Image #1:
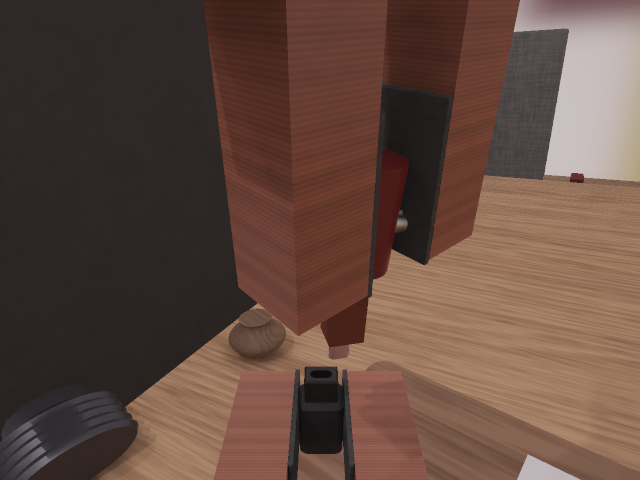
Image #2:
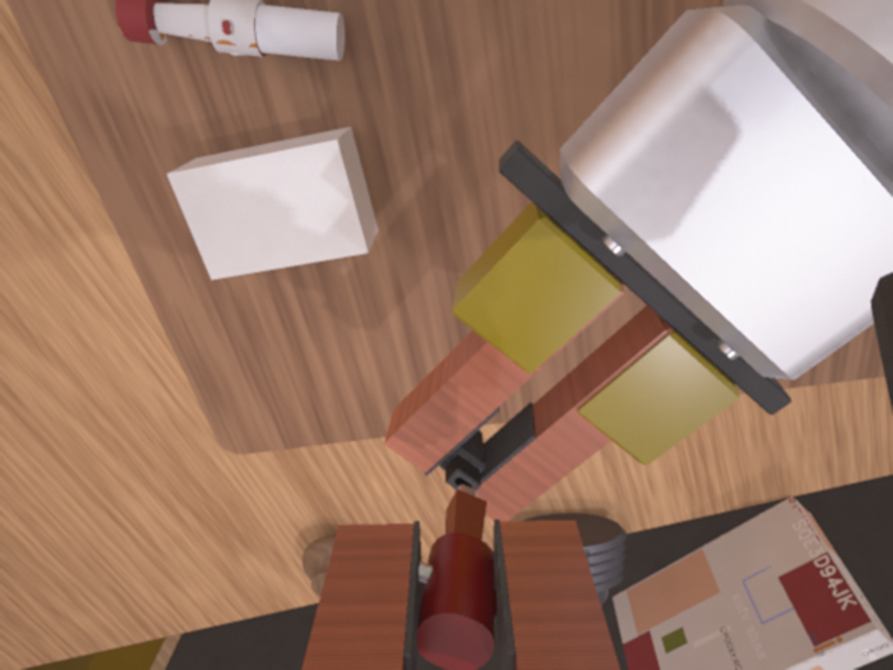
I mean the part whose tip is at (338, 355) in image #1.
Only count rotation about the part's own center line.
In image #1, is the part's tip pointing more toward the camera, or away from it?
Away
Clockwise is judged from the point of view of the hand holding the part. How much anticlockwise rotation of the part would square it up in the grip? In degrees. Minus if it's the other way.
25
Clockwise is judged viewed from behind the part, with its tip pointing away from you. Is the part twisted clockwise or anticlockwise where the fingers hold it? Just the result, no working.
Clockwise
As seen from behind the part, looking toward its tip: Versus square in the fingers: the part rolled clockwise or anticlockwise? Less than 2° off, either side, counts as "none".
Clockwise
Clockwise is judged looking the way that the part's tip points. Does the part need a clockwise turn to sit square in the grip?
No
